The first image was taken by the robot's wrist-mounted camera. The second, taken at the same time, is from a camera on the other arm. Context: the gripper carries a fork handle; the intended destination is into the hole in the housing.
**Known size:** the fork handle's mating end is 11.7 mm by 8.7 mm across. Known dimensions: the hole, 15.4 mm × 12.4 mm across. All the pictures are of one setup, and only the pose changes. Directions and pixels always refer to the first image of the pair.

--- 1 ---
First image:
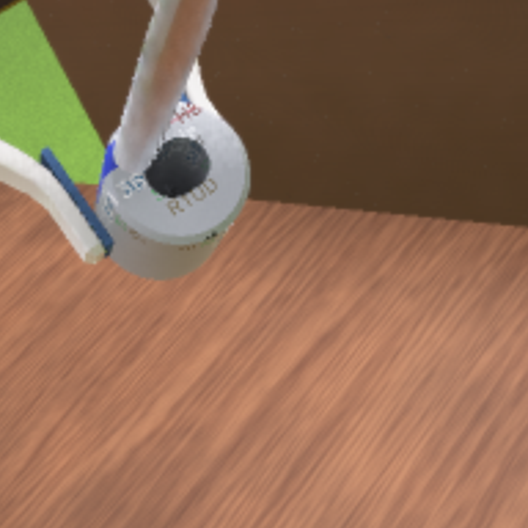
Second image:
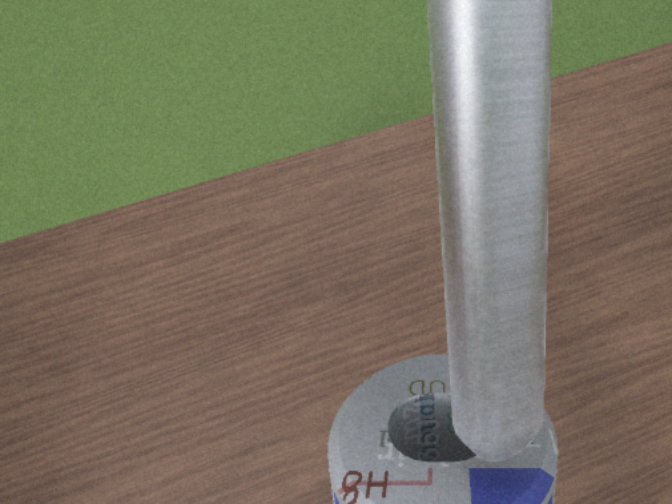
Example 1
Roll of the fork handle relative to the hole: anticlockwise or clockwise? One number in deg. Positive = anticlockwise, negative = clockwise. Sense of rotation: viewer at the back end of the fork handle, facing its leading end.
23
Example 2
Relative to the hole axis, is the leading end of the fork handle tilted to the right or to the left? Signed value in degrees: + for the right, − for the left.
-1
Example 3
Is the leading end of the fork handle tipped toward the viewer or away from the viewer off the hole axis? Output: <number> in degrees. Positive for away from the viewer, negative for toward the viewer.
-2
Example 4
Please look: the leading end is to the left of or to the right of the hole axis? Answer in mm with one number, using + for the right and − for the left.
-9.7
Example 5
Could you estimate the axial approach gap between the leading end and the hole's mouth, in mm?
3.8 mm

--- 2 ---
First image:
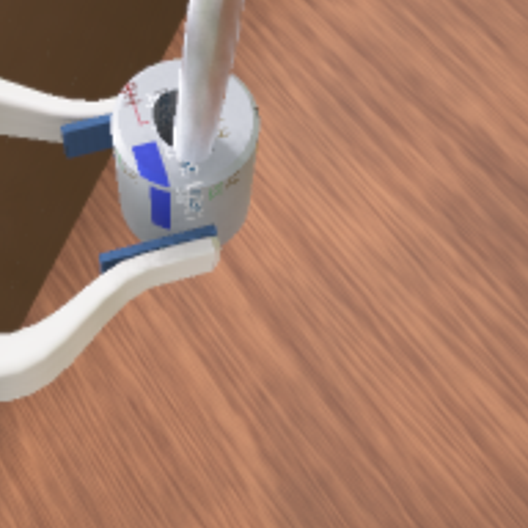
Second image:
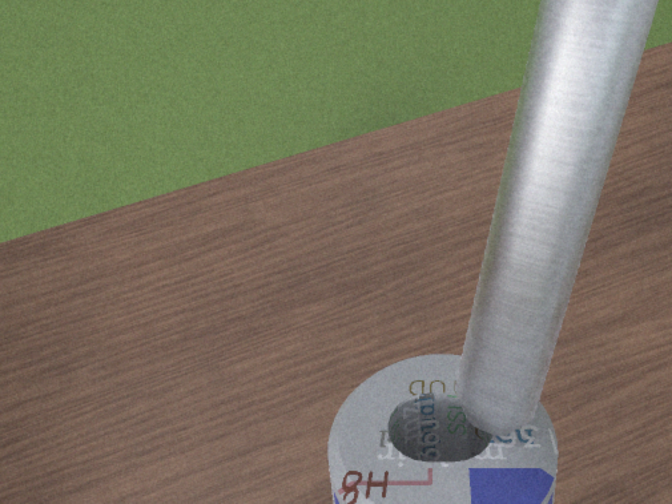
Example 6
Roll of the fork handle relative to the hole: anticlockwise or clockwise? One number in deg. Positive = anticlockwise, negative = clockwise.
-17
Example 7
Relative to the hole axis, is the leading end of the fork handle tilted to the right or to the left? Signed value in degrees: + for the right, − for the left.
-3
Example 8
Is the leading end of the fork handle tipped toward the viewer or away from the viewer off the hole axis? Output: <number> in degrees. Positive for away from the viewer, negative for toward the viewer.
10
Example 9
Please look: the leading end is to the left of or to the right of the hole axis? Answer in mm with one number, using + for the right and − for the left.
2.4
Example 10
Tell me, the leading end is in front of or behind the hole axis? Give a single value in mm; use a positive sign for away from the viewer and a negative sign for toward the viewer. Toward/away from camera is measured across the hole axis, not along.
-6.7
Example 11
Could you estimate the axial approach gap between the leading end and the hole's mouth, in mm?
0.8 mm

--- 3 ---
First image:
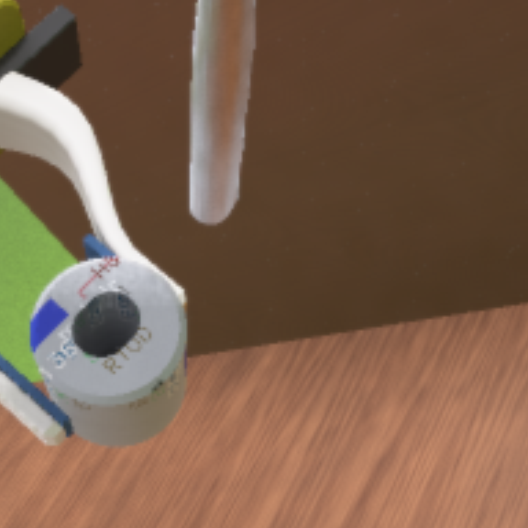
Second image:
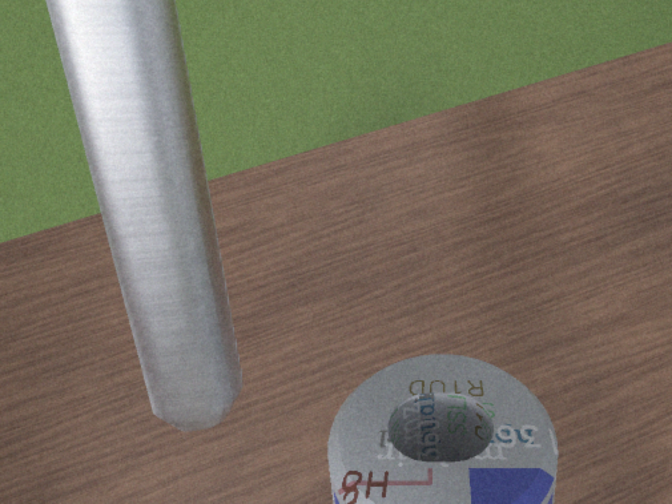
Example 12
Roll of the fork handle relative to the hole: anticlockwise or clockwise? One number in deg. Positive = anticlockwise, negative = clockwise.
13
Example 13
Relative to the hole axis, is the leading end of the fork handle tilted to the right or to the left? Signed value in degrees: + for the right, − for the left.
0
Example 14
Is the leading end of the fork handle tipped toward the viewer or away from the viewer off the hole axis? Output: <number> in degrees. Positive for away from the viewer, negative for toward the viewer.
0
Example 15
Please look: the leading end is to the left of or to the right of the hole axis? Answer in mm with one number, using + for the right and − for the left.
23.9
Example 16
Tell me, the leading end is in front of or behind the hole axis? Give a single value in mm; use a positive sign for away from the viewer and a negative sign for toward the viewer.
24.6
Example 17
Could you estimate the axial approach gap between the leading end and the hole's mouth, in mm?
2.2 mm

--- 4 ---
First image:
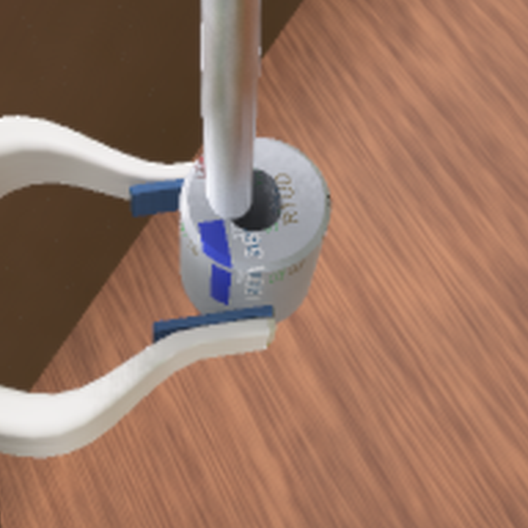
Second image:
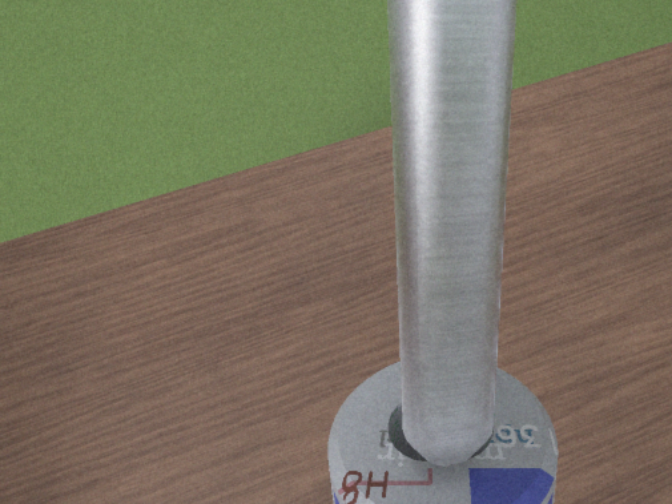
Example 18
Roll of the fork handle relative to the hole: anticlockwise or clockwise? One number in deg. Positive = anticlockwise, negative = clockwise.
11
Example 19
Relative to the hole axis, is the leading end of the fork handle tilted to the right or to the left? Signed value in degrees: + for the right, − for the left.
2
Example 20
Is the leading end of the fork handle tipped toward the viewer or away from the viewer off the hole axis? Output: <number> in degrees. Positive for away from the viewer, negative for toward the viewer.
1
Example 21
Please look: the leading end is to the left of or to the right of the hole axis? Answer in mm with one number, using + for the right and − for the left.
-5.2
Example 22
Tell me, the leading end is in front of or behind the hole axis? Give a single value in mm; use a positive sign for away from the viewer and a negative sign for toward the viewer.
-2.5
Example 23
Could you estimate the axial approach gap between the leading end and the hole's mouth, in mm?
2.2 mm

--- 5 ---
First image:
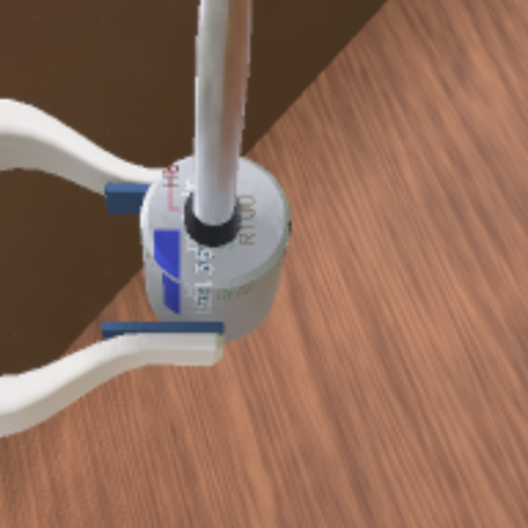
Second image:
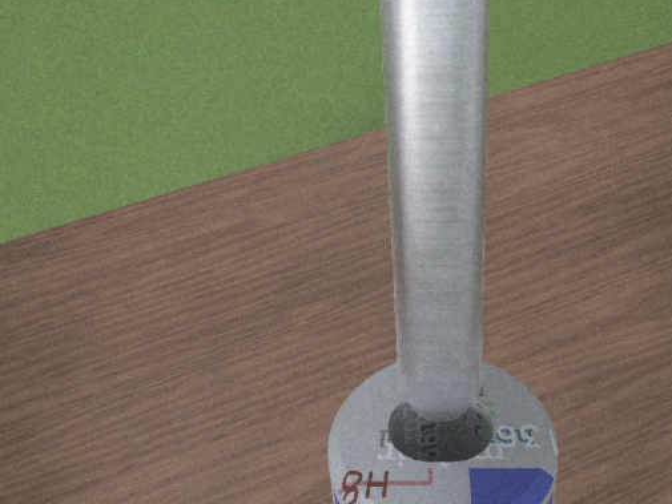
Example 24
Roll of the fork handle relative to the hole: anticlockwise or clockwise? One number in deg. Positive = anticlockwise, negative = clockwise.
0
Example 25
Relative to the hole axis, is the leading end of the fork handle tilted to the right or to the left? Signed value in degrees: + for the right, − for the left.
0
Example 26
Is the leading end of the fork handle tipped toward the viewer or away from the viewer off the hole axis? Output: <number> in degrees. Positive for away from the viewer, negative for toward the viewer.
0
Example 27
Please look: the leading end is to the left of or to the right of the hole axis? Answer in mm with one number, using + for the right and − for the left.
0.0
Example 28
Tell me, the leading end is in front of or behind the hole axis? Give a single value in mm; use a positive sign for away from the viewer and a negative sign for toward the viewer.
0.0
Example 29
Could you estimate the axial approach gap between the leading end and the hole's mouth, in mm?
3.2 mm
